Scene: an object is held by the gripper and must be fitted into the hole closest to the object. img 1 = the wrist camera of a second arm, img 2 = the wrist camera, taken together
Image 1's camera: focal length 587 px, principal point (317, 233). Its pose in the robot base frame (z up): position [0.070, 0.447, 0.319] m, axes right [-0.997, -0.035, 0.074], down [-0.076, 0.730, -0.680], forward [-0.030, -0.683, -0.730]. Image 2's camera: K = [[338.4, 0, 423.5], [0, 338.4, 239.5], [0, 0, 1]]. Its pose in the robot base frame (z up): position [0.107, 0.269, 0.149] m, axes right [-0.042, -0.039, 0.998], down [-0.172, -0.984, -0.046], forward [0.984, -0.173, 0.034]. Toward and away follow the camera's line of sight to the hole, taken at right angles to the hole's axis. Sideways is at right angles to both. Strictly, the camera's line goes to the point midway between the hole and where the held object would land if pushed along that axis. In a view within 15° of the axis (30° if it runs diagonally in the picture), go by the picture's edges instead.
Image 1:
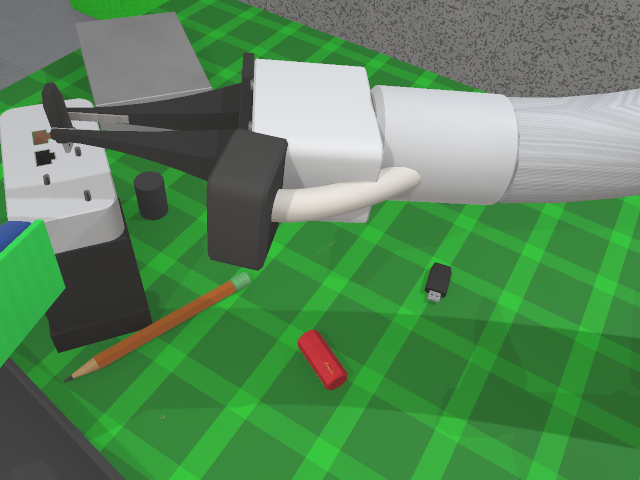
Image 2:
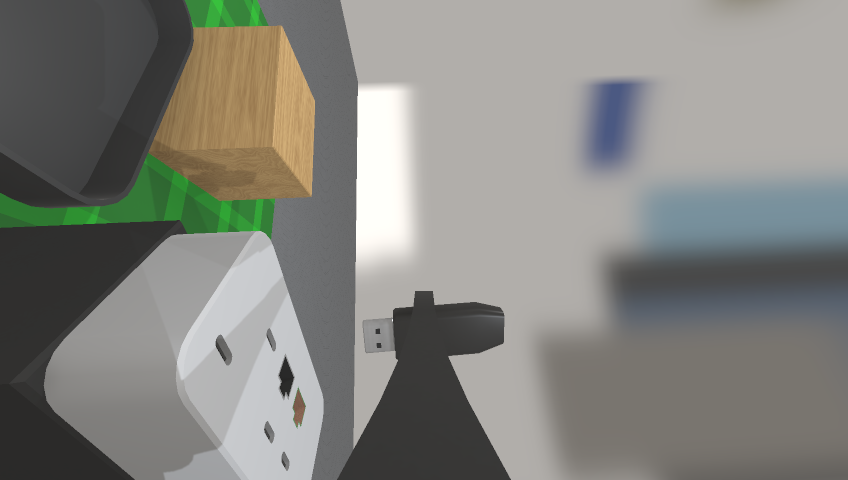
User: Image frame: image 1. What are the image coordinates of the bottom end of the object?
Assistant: (69, 147)
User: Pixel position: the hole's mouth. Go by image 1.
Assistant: (87, 195)
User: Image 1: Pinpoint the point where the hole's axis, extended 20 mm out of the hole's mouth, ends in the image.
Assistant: (78, 165)
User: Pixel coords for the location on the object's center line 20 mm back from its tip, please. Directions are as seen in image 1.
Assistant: (56, 112)
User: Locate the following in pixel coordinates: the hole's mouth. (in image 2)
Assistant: (224, 350)
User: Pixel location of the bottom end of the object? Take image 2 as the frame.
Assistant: (364, 336)
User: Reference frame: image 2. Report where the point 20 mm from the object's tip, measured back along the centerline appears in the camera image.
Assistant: (449, 329)
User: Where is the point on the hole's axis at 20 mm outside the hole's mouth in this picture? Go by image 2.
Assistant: (314, 345)
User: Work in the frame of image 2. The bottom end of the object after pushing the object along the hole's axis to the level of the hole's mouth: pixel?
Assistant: (227, 344)
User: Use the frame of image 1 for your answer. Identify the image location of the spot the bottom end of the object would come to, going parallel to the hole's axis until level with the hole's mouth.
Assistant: (83, 196)
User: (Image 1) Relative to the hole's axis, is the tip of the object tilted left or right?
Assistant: Right
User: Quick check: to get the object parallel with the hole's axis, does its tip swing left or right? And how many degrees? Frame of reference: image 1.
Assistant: 2 degrees left
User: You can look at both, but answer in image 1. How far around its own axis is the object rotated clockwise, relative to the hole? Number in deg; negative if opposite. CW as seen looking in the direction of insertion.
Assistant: 19
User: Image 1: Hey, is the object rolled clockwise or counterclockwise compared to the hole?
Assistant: Clockwise
